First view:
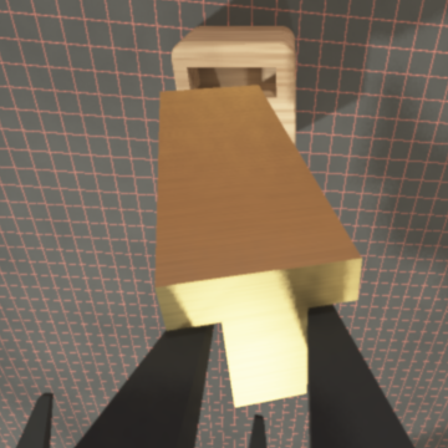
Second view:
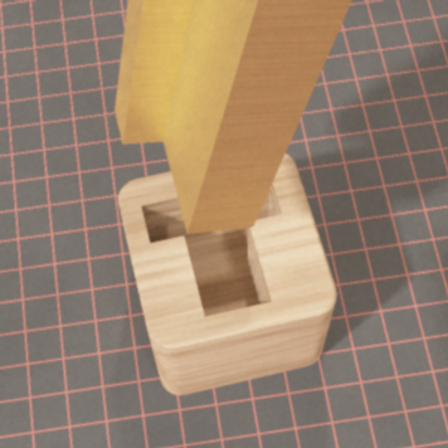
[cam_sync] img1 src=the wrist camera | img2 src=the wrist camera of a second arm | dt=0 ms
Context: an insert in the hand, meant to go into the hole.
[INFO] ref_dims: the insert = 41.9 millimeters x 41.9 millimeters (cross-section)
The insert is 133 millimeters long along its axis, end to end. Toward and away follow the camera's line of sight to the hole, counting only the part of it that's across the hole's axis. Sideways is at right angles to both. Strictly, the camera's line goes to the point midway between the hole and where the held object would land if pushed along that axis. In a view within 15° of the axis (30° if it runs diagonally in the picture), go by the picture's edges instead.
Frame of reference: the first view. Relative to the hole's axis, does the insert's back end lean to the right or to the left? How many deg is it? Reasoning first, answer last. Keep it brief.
Tip at x=216, y=136
50 mm back along its center line: x=228, y=184
If it were straight, that would be at x=197, y=185
The difference has a component of 28.7 px to the right
At about 2.78 px/mm, that's 28.7 / 2.78 = 10.3 mm
Its back end leans asin(10.3 / 50) = 12° that way, so its tip points to the left
Answer: right, 12°
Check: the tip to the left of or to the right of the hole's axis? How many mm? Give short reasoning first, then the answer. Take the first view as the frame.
Tip at x=216, y=136, hole at x=235, y=112
Gap along the axis ≈ 43.3 mm
Pushed straight in, it lands at x=227, y=107
Its miss has a component of 9.3 px to the left
Scale that way ≈ 1.94 px/mm
Offset = 9.3 / 1.94 = 4.8 mm
Answer: left, 4.8 mm
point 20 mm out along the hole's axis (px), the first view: x=231, y=125
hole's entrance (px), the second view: x=221, y=248
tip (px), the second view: x=203, y=166
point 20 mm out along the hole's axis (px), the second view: x=220, y=216
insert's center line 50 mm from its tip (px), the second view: x=243, y=28
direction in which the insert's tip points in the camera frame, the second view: [-0.20, 0.38, 0.90]
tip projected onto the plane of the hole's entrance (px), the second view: x=208, y=243
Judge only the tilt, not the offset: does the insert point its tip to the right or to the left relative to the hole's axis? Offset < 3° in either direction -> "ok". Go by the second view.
left
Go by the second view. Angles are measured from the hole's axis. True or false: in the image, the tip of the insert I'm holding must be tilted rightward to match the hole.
True
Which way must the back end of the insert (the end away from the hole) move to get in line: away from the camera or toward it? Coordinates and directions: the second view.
Toward it
